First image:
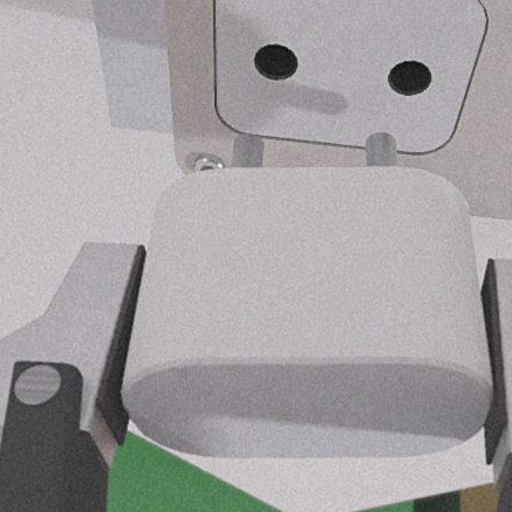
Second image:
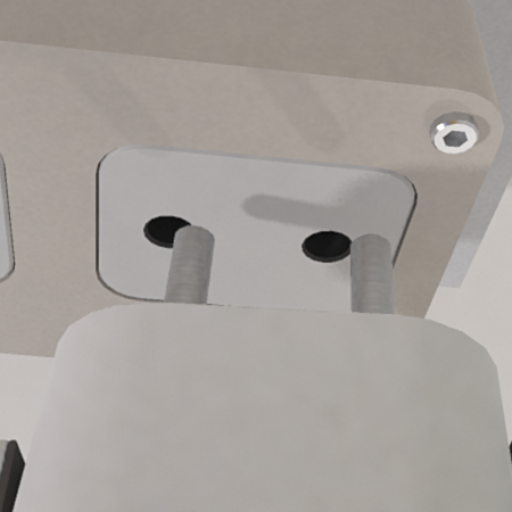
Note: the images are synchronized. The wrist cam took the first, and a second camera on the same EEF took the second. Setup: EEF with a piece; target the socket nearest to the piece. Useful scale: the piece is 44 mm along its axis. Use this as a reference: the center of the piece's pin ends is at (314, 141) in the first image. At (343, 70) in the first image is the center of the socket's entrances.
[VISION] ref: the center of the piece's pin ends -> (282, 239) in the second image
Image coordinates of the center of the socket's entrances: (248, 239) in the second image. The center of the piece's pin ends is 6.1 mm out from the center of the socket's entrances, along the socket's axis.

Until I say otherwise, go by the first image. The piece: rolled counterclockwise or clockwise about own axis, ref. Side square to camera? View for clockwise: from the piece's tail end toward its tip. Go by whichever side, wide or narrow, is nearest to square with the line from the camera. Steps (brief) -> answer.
Across its tip, its midline runs from (234, 142) to (395, 140)
Square to the camera, that would run from (234, 139) to (394, 143)
So it's rolled about 3° counterclockwise
So: counterclockwise
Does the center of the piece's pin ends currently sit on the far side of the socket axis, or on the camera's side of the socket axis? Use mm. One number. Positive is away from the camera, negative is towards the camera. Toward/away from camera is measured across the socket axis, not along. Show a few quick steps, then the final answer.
The first image: tip at (314, 141), socket at (343, 70)
The second image: tip at (282, 239), socket at (248, 239)
Let g be the gap along the axis, d the offset away from the first image's camera, and s the offset to the right in the first image
s ≈ -3.3 mm
In the first image it looks 10.1 mm out along the axis: 0.62 g + 0.79 d + 0.02 s = 10.1
In the second image it looks -0.2 mm out along the axis: 0.79 g - 0.62 d - 0.02 s = -0.2
Solving: g = 6.0 mm, d = 8.1 mm
So: 8.1
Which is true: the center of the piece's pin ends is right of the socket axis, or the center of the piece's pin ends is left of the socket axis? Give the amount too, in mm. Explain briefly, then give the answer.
Tip at (314, 141), socket at (343, 70)
Gap along the axis ≈ 6.1 mm
Pushed straight in, it lands at (317, 113)
Its miss has a component of 23.1 px left
Scale that way ≈ 6.9 px/mm
Offset = 23.1 / 6.9 = 3.3 mm
So: 3.3 mm left
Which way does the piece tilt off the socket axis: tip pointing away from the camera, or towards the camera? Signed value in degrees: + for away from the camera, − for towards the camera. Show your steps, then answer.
If it were straight, the piece would be seen about 43° from end-on
It's seen about 43° from end-on
Its tail end leans 43 - 43 = 0°
So: 0
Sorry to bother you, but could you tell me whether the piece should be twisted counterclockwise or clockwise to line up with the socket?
Clockwise
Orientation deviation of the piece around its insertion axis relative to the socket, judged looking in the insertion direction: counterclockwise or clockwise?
counterclockwise
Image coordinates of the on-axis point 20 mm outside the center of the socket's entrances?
(337, 171)
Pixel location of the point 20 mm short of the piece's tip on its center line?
(312, 249)
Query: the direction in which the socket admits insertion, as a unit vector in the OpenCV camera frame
[0.04, -0.80, 0.60]
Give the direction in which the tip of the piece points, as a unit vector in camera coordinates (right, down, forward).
[0.00, -0.80, 0.60]
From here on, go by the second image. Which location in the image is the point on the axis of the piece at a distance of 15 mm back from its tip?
(275, 364)
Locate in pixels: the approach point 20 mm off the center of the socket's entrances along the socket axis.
(242, 395)
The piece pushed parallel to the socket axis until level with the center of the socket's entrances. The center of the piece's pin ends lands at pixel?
(282, 196)
